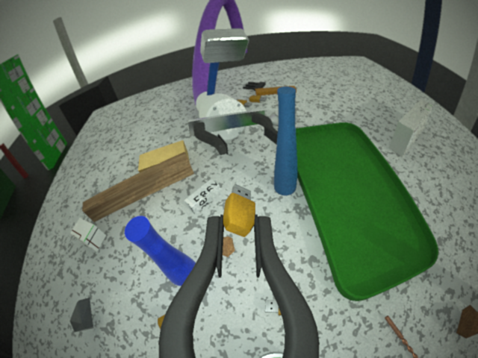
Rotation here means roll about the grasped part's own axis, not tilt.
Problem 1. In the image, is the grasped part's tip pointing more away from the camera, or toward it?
away
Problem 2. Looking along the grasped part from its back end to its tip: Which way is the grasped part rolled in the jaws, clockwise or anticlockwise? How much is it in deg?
clockwise, 28°
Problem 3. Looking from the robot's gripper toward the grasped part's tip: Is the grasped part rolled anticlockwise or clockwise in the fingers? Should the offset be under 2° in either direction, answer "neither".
clockwise
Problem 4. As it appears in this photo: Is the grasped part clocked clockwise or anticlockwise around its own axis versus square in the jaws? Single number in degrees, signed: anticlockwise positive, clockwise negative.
-28
